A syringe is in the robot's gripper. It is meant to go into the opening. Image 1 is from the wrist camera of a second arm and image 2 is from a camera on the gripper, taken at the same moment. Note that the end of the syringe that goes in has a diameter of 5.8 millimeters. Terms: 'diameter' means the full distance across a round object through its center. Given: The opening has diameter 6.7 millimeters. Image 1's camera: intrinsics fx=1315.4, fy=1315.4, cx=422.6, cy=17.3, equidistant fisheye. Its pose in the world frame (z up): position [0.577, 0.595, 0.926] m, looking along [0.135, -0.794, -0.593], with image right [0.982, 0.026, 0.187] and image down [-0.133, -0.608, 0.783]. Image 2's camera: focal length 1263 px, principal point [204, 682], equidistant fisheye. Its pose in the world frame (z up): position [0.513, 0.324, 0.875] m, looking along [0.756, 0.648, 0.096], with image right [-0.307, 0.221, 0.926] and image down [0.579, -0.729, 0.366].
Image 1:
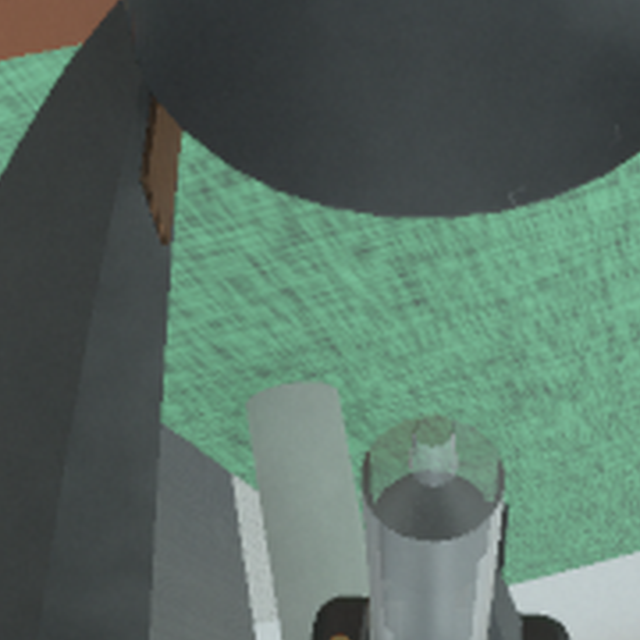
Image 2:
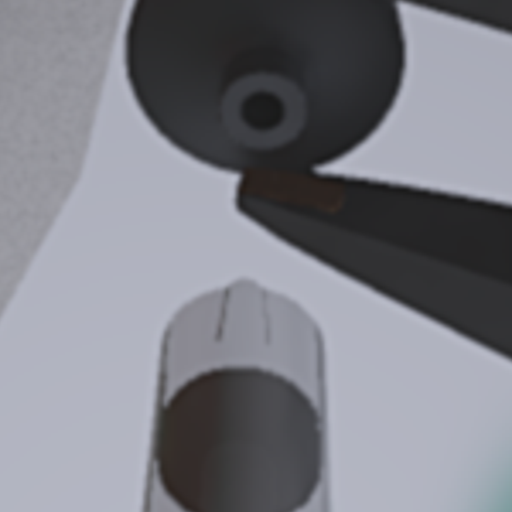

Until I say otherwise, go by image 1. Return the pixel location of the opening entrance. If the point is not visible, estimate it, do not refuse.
[427, 160]
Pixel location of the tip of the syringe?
[433, 430]
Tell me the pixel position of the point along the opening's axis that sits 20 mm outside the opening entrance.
[428, 294]
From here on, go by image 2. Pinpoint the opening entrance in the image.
[262, 111]
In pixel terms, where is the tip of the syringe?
[244, 294]
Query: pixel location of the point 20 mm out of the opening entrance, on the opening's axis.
[259, 174]
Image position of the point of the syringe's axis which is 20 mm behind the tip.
[241, 400]
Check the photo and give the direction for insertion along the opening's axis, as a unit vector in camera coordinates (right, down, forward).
[0.06, -0.78, 0.62]
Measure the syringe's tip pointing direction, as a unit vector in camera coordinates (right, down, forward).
[0.04, -0.78, 0.63]
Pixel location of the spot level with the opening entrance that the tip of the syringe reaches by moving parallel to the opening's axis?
[255, 113]
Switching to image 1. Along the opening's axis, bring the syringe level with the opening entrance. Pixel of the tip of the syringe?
[433, 151]
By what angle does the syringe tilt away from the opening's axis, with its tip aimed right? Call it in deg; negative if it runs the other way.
1
